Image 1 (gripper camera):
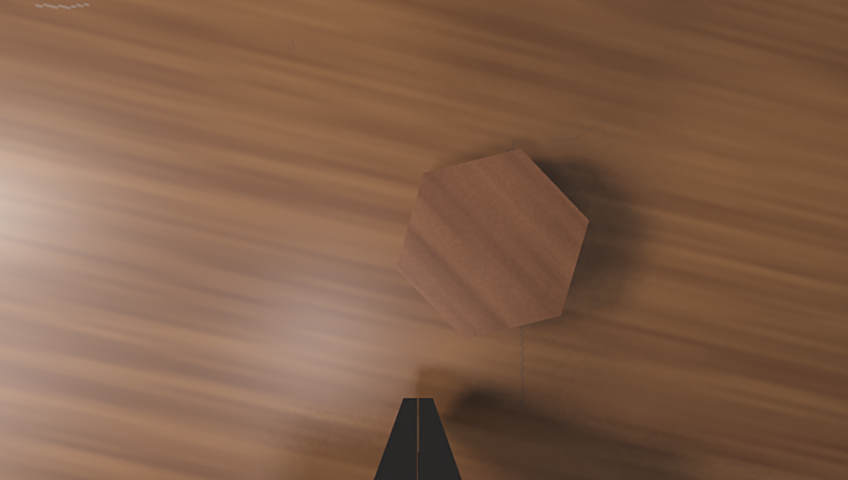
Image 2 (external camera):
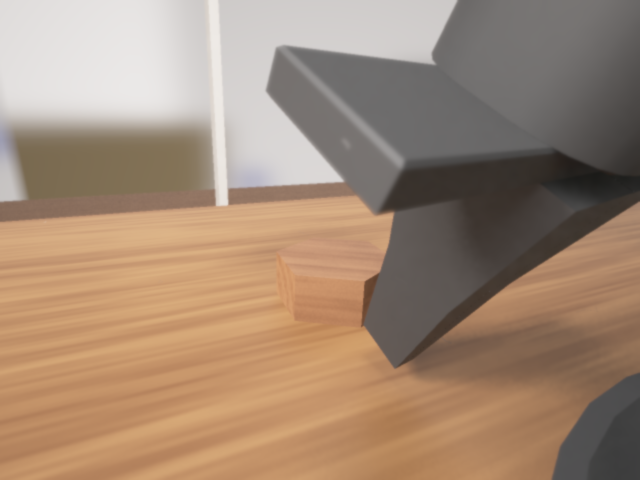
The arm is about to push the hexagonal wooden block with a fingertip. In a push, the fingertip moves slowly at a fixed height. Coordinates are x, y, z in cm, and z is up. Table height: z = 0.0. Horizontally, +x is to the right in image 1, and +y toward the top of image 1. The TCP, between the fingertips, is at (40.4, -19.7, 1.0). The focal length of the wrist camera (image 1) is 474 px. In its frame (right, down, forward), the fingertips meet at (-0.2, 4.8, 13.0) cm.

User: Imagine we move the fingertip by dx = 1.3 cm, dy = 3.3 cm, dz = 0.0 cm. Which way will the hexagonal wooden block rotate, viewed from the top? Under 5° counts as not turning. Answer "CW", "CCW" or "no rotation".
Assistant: no rotation

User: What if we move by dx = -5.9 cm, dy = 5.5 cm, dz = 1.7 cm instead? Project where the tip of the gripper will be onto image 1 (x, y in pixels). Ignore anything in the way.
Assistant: (166, 211)

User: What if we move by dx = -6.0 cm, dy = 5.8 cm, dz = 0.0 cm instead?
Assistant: (195, 203)
